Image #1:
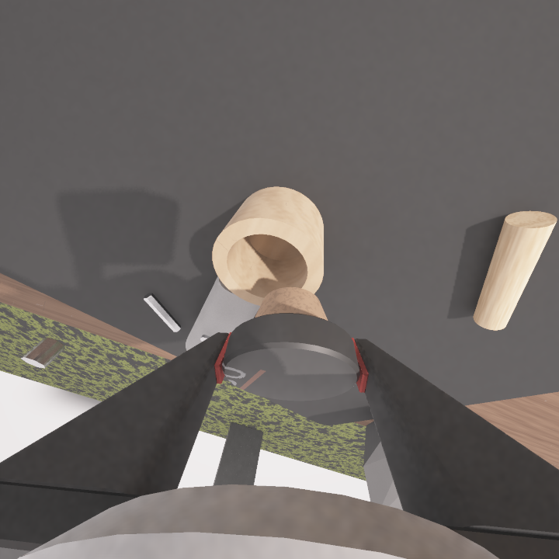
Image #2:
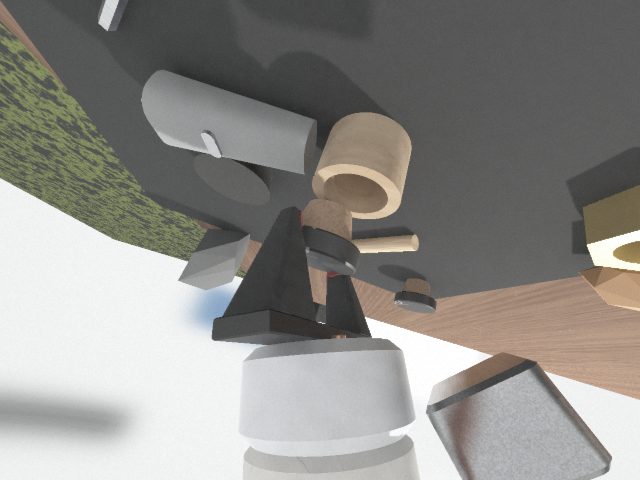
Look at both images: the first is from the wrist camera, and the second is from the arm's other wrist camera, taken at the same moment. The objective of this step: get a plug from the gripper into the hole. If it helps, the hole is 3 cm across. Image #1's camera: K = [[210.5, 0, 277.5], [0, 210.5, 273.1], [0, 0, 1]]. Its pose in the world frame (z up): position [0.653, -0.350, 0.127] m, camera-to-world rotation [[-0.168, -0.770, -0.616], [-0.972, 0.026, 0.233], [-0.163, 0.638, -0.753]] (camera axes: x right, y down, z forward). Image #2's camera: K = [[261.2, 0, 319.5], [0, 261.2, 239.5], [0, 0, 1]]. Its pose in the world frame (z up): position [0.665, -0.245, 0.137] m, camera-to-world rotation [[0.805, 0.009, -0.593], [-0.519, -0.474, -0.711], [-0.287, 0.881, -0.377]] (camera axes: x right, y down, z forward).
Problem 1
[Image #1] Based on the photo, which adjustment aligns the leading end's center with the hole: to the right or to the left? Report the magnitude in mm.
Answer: 12.3 mm left
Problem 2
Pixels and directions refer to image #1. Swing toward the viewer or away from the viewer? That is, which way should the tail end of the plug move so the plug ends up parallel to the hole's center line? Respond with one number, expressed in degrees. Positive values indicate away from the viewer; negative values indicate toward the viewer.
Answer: -2
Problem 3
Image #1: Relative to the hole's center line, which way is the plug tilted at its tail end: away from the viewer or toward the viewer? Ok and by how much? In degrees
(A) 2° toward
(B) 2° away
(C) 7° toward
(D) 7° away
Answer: B
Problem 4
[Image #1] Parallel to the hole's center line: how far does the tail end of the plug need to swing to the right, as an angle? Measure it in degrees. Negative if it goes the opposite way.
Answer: -6
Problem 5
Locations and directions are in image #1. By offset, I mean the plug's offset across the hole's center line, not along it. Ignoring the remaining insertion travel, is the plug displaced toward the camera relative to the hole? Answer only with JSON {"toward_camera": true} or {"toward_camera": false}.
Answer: {"toward_camera": false}
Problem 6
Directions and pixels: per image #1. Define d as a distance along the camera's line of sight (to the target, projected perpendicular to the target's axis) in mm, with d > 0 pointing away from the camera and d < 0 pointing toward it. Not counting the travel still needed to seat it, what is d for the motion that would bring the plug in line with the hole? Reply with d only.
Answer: -13.8
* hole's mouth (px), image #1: x=266, y=270
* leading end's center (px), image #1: x=291, y=306
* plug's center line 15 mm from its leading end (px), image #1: x=290, y=341
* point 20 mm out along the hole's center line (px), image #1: x=252, y=313
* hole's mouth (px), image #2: x=354, y=195
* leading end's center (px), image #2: x=330, y=210
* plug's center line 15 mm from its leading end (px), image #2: x=321, y=237
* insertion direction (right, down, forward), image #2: [0.29, -0.88, 0.38]
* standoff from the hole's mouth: 2.3 mm
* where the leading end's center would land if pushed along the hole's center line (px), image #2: x=331, y=206
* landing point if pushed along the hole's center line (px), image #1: x=291, y=302
